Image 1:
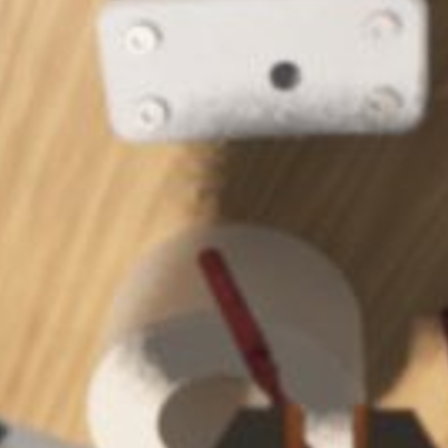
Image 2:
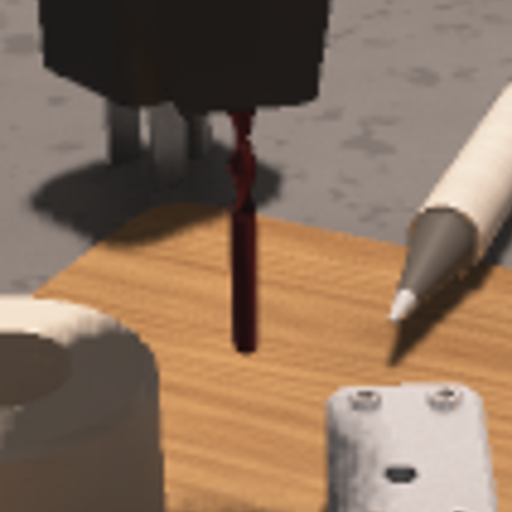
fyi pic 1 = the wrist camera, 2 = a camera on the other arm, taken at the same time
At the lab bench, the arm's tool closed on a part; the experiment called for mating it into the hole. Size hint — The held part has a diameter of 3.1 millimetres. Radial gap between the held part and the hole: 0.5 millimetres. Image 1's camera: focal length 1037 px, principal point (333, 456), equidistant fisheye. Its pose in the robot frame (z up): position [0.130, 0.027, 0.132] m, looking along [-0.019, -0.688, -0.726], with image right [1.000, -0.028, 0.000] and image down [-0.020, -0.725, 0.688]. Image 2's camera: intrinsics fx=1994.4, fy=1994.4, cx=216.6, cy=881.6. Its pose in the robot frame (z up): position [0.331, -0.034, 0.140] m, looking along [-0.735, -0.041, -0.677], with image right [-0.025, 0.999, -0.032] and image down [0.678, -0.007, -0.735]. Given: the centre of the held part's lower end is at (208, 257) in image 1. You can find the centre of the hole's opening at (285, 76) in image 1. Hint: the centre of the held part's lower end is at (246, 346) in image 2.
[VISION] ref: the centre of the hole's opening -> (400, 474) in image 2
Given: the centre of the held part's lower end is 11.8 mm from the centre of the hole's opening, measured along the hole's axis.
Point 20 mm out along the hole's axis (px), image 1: (277, 149)
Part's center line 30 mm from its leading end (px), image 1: (283, 406)
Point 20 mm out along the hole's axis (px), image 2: (406, 318)
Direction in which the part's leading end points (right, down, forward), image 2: [0.03, 0.46, 0.89]
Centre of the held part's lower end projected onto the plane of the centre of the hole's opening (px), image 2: (248, 434)
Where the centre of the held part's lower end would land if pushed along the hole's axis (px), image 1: (217, 208)
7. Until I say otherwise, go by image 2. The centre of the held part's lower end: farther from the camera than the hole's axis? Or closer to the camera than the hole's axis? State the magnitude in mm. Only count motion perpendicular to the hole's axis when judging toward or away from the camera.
Farther, 9.6 mm
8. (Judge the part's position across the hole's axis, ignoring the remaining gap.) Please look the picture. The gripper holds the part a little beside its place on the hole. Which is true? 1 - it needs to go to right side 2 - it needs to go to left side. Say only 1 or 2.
1
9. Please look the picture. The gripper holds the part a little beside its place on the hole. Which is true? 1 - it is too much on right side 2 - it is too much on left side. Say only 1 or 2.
2
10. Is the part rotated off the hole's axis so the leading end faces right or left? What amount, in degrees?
Left, 1°
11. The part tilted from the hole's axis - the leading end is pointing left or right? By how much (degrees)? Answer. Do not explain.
Left, 1°
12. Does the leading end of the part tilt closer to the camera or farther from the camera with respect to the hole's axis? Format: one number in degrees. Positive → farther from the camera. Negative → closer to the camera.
20
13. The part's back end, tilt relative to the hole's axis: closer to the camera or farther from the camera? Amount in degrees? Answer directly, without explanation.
Closer, 20°
